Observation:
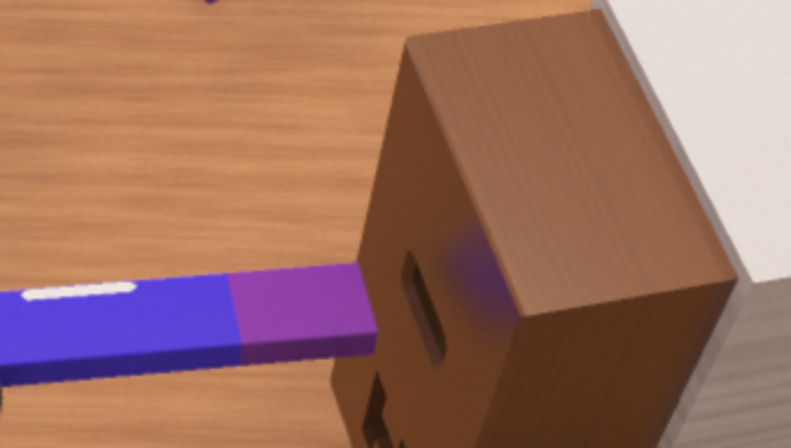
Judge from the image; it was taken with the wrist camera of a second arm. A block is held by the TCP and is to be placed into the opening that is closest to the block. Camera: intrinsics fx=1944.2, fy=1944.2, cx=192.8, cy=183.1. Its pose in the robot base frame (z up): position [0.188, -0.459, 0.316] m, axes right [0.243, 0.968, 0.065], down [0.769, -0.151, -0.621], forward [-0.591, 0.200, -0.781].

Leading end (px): (365, 308)
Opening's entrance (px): (423, 310)
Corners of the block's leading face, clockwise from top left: (357, 260), (377, 332), (373, 356), (354, 284)
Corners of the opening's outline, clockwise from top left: (410, 254), (444, 341), (436, 367), (403, 281)
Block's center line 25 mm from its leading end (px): (202, 321)
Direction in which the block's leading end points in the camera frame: [0.99, -0.07, 0.13]
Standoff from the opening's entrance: 8 mm
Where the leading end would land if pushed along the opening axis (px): (415, 299)
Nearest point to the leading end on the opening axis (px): (373, 319)
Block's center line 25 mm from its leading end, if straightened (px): (206, 335)

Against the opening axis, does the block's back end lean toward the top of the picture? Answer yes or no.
Yes

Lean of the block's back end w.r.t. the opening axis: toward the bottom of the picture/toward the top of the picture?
Up

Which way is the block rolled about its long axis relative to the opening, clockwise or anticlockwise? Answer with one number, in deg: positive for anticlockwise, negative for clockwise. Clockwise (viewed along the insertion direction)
6.9

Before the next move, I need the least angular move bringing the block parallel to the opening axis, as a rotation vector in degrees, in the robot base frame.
[0, 0, 6]

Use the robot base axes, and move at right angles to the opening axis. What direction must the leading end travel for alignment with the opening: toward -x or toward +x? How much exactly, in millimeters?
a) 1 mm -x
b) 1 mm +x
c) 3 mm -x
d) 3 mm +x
d

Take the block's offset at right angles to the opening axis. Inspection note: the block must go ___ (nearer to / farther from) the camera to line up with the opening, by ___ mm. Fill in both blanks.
Nearer to, 3 mm

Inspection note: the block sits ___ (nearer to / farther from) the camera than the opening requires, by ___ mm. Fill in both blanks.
Farther from, 3 mm

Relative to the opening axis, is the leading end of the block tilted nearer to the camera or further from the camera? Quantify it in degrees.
3.5° nearer

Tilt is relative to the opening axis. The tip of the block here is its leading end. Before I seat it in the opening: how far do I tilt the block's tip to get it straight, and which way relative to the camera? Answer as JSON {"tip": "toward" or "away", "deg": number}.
{"tip": "away", "deg": 3.5}

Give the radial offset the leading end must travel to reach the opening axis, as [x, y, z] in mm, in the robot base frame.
[3.3, 0.0, 1.6]

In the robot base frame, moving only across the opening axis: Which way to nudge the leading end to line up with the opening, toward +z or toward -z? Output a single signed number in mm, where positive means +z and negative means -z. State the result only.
2
